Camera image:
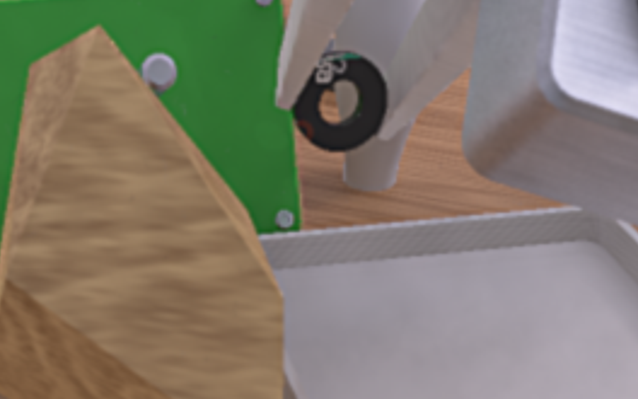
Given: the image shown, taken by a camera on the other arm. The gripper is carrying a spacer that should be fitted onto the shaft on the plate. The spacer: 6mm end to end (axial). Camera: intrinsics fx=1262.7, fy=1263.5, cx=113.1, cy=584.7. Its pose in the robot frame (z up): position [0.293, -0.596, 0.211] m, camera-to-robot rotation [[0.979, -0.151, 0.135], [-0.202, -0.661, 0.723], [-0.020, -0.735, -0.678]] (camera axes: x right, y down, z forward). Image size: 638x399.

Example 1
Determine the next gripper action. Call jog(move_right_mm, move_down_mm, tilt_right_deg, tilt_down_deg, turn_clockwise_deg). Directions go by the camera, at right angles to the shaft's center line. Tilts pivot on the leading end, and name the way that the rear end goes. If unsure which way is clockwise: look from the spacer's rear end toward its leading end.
jog(-44.0, -6.8, 6, -19, 0)

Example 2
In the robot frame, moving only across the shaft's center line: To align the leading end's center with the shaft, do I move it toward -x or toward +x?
-x

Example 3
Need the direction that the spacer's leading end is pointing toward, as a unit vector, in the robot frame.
[0.15, 0.96, -0.23]

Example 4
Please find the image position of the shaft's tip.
(160, 71)

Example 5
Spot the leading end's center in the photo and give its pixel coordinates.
(336, 100)

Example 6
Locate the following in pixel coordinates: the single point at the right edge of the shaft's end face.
(172, 71)

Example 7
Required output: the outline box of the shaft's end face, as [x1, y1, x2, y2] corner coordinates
[147, 58, 172, 84]

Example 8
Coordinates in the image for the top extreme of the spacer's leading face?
(341, 50)

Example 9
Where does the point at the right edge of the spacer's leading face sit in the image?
(382, 102)

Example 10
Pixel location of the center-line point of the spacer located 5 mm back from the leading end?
(340, 103)

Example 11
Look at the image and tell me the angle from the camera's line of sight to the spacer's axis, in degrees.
15°

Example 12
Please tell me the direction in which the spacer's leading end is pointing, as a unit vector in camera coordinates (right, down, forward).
[-0.05, -0.49, 0.87]

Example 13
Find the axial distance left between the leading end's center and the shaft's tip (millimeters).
7.1 mm

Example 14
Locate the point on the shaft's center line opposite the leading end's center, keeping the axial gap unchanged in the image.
(165, 65)

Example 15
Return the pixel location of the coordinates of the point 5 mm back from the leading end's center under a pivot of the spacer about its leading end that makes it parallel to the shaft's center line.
(343, 96)

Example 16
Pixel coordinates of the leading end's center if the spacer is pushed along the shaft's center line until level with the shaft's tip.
(327, 105)
